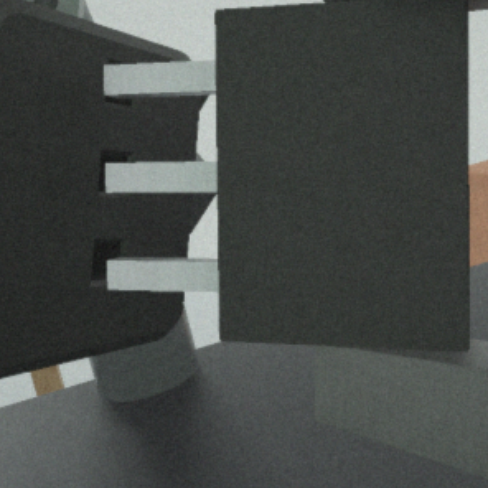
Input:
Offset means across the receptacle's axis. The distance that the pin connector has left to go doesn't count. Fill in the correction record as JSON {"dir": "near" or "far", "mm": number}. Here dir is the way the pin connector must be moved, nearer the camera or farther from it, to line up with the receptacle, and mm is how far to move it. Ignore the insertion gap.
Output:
{"dir": "far", "mm": 5.3}
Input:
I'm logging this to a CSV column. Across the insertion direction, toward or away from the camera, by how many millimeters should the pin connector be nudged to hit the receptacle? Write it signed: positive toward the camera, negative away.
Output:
-5.3
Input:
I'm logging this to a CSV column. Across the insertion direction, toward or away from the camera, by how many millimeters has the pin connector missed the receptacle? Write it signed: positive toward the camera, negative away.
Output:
5.3
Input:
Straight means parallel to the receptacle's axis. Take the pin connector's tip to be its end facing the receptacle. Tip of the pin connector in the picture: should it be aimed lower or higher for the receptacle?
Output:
higher
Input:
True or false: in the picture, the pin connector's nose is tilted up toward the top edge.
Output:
False
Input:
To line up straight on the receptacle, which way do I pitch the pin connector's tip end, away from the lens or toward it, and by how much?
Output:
Away from the lens, 17°
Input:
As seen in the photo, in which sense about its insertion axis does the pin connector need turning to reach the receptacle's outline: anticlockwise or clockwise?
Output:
clockwise
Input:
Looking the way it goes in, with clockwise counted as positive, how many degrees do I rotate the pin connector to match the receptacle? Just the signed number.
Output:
+2
